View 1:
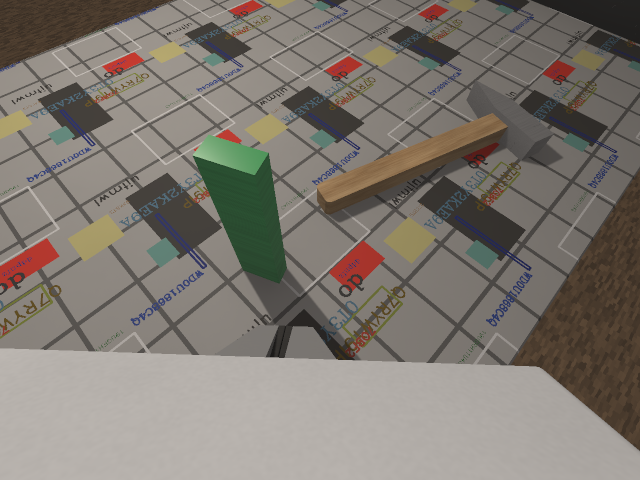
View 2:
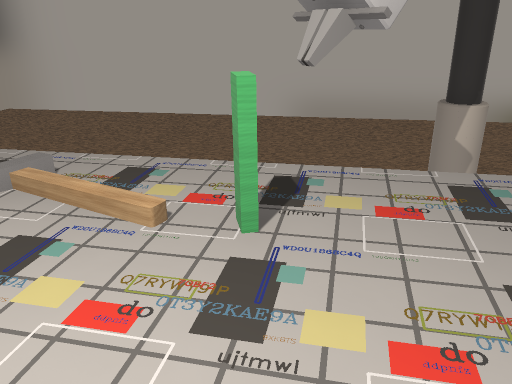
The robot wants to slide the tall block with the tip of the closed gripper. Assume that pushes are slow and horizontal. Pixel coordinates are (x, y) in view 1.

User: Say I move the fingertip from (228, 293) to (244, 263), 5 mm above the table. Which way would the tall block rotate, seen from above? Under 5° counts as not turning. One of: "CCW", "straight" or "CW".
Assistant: CW

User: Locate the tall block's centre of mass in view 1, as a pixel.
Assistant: (252, 226)
